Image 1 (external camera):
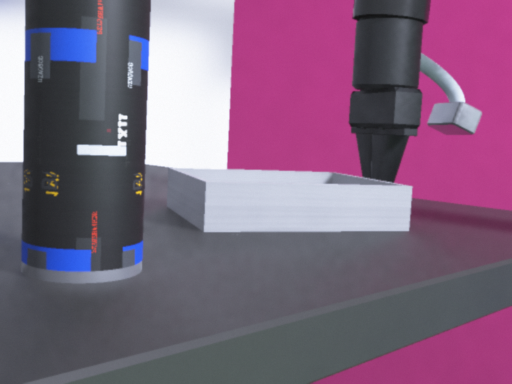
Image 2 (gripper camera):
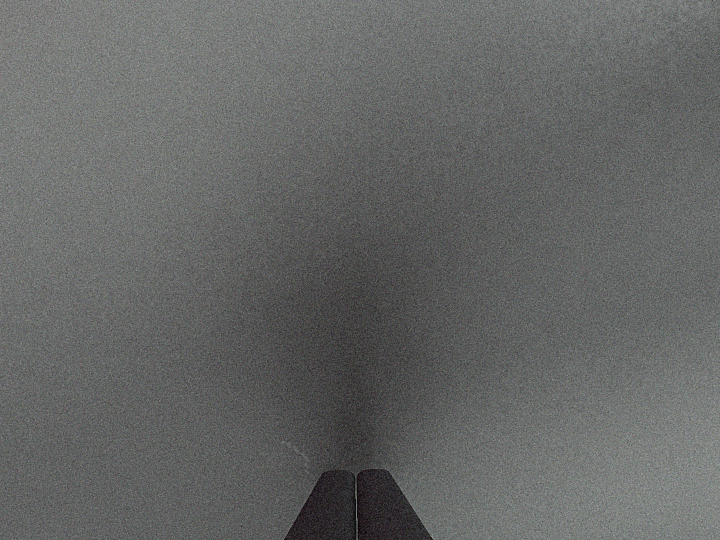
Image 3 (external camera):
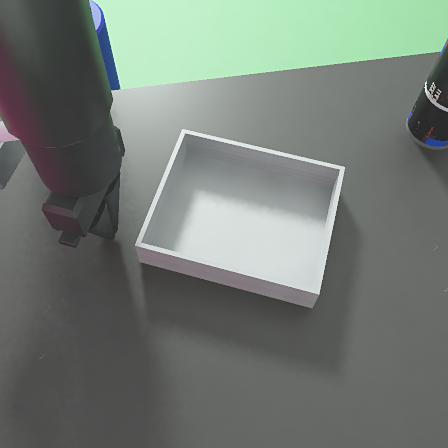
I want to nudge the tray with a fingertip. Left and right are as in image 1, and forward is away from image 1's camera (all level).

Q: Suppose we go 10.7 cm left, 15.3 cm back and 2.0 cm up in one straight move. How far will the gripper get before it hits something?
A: About 3.3 cm
